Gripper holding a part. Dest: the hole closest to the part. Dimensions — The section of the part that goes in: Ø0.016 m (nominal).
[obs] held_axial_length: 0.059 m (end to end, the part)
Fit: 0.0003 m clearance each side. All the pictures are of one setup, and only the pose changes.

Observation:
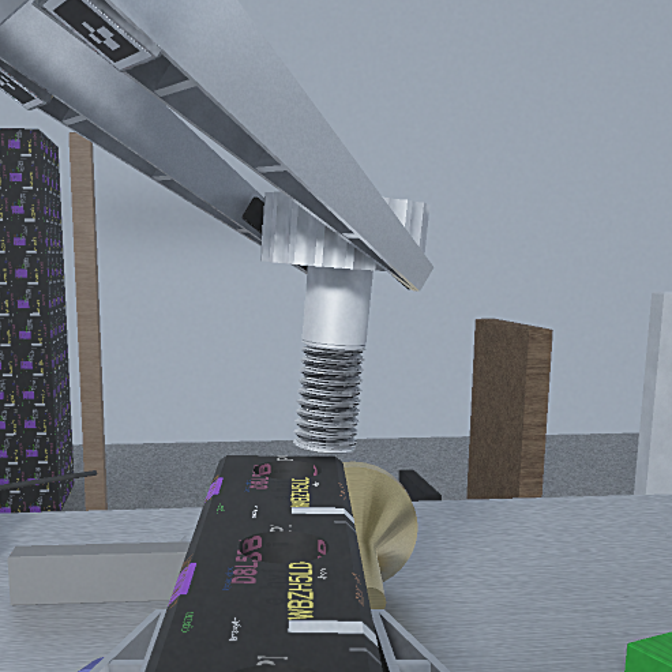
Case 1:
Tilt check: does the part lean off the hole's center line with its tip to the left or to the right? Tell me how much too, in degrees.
Left, 4°
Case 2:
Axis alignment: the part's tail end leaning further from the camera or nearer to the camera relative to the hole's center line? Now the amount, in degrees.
Further, 1°
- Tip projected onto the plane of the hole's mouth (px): x=324, y=461

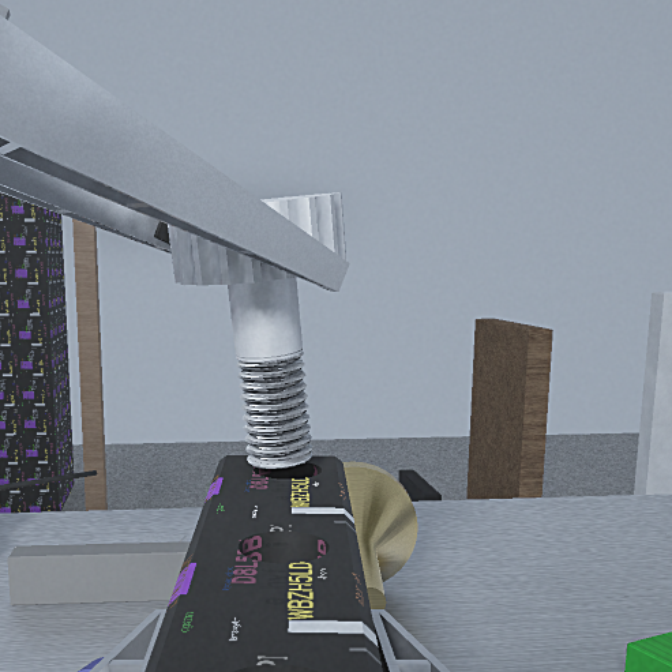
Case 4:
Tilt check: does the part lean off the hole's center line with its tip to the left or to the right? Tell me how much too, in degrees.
Right, 6°
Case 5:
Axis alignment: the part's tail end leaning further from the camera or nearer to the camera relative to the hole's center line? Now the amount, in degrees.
Nearer, 3°
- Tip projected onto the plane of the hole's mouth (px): x=280, y=470
